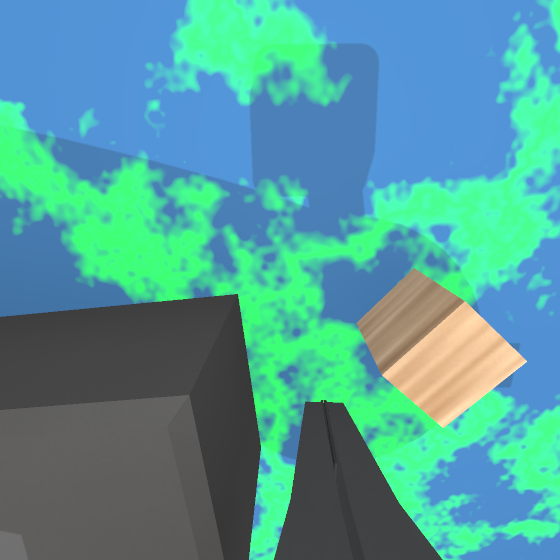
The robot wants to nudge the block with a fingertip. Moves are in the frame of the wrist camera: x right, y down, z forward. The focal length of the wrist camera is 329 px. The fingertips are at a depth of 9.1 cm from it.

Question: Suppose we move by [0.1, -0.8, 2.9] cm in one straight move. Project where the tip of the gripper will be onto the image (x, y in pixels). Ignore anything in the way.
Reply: [314, 360]

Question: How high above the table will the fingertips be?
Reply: -1.1 cm

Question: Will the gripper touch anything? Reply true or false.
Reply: true

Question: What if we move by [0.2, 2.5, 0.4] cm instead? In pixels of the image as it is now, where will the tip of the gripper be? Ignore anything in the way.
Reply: [329, 498]

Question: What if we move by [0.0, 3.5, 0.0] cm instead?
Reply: [322, 544]

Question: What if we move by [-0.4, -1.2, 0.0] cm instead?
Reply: [310, 375]
